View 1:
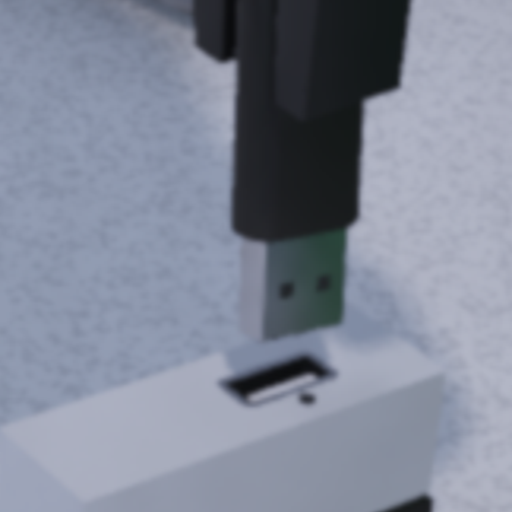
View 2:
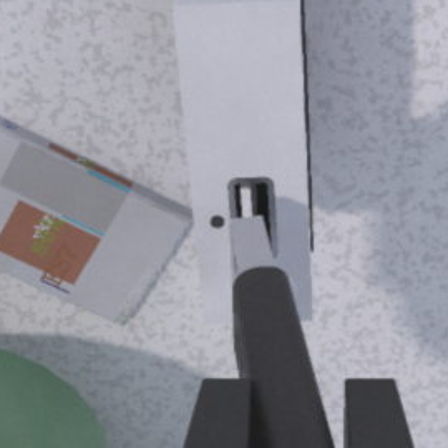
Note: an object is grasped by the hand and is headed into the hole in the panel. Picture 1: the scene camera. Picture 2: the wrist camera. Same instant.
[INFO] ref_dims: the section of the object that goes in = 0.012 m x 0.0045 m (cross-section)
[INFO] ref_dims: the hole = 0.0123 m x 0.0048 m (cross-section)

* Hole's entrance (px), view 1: (278, 378)
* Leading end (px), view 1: (290, 329)
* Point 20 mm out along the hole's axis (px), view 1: (294, 226)
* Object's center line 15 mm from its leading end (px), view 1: (296, 201)
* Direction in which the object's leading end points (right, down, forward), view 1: [-0.03, 0.96, 0.28]
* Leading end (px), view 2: (246, 251)
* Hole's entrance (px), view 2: (253, 219)
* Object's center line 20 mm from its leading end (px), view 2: (271, 360)
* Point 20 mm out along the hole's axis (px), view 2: (246, 310)
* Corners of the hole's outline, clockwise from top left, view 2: (233, 183), (267, 182), (272, 254), (239, 255)
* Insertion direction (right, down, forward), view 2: [0.00, -0.39, 0.92]
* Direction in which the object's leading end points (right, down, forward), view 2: [-0.19, -0.45, 0.87]
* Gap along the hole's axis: 7 mm
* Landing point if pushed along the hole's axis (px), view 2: (248, 222)
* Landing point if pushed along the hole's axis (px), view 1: (285, 380)
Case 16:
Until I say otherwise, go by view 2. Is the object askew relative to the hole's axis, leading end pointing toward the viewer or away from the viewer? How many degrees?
3 degrees toward
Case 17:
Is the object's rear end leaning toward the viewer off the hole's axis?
No
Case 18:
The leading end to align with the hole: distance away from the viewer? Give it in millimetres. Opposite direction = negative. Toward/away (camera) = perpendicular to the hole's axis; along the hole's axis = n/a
-1
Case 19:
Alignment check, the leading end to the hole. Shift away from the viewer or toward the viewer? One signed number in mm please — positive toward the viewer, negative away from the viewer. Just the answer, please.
1
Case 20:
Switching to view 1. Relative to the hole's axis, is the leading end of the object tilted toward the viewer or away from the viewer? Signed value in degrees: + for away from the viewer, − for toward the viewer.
-11
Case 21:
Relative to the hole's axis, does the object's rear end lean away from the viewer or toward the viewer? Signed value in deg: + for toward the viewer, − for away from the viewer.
-11
